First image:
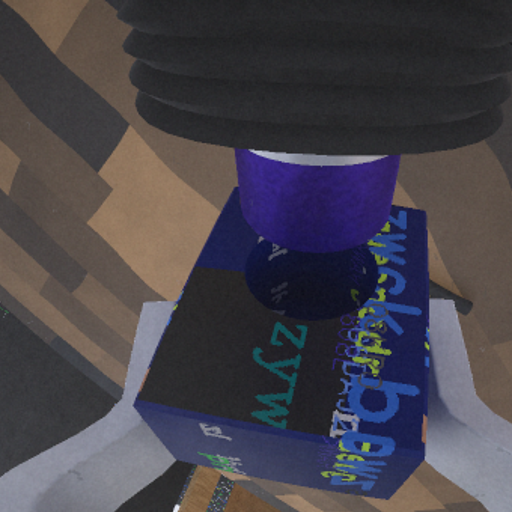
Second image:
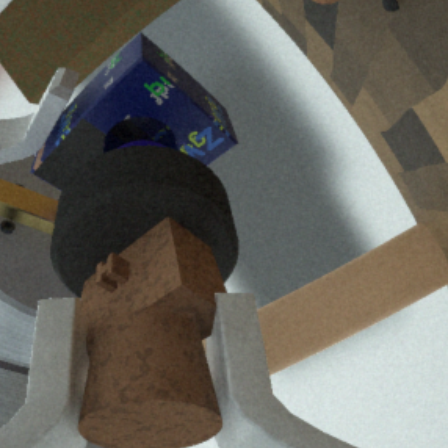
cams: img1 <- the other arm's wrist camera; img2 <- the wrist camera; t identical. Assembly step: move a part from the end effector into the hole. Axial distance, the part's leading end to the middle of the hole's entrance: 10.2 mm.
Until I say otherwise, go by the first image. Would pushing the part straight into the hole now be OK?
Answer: Yes. It's lined up and straight, so slide it straight in.
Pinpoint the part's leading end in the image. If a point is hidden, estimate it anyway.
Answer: (315, 205)
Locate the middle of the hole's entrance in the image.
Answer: (312, 267)
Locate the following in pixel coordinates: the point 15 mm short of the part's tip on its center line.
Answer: (320, 86)
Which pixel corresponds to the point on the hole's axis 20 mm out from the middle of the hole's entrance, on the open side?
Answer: (316, 133)
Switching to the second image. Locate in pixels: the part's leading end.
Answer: (142, 170)
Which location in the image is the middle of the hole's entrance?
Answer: (140, 148)
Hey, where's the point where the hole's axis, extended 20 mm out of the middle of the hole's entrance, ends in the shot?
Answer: (141, 197)
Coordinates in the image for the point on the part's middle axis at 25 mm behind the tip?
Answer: (144, 247)
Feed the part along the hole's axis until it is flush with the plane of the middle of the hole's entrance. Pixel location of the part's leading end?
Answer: (141, 147)
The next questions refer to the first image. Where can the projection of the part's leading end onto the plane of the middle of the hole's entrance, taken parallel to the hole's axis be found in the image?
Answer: (313, 266)
